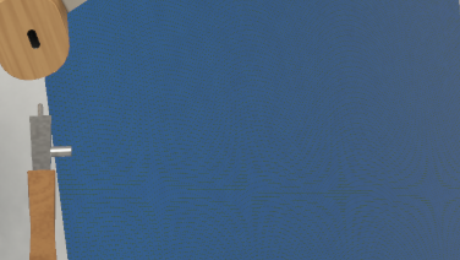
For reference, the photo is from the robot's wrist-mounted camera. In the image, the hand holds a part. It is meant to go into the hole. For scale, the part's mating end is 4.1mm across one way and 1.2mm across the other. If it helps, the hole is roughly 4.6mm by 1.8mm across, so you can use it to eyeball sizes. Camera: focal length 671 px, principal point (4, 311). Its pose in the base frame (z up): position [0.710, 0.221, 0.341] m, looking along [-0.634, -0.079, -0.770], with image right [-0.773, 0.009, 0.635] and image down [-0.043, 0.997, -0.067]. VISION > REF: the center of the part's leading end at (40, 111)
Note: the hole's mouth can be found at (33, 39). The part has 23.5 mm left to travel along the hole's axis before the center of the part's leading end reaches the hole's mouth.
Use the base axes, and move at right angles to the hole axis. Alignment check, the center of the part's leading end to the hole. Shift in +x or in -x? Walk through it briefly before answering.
Move right ≈ -1.2 mm, along [-0.74, 0.00, 0.68]
Move away from the camera ≈ -3.6 mm, along [-0.55, 0.58, -0.60]
x: -1.2 × -0.74 + -3.6 × -0.55 = 2.9 mm
Answer: +x
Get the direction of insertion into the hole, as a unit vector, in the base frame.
[-0.39, -0.81, -0.43]
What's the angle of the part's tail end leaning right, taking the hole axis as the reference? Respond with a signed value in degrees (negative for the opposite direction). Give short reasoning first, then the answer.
Tip at (40, 111)
30 mm back along its center line: (42, 205)
If it were straight, that would be at (42, 204)
The difference has a component of 0.2 px left
At about 5.44 px/mm, that's 0.2 / 5.44 = 0.0 mm
Its tail end leans asin(0.0 / 30) = 0° that way
Answer: 0
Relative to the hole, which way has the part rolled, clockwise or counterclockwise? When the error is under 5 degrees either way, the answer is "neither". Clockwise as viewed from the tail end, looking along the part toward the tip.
clockwise
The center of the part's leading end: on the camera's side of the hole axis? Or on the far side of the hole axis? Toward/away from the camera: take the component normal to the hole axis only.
far side
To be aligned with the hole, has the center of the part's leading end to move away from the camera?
no
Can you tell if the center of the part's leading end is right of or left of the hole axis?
right
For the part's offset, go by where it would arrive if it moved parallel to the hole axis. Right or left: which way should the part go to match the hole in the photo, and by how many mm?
Left, 1.2 mm
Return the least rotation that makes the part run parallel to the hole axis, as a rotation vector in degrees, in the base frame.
[0, 0, 0]
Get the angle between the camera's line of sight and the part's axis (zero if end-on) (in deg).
33
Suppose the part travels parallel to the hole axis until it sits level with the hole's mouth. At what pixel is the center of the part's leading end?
(39, 53)
